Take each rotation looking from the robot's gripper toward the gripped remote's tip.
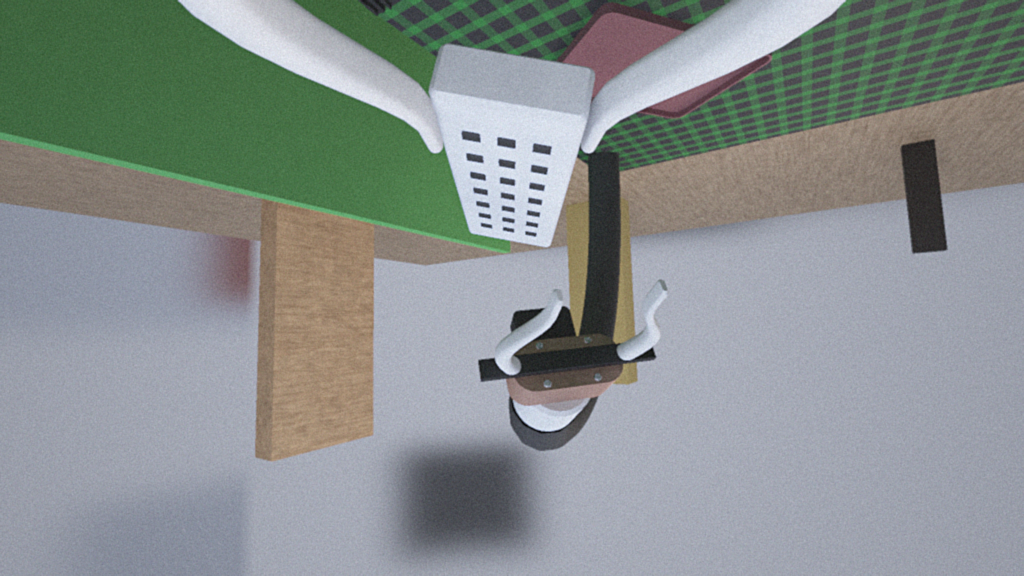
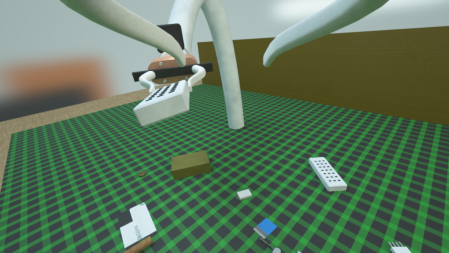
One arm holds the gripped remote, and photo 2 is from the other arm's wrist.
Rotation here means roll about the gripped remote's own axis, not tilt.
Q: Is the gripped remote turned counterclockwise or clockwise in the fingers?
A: Clockwise
